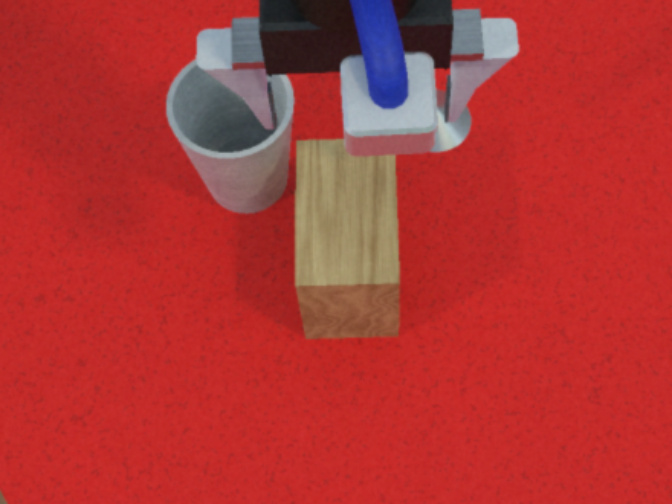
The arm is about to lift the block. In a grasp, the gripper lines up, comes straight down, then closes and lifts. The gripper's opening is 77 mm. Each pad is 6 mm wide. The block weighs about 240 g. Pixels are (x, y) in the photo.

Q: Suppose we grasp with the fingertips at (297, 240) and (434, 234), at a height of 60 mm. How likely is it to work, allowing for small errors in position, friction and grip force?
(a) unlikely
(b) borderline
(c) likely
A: b
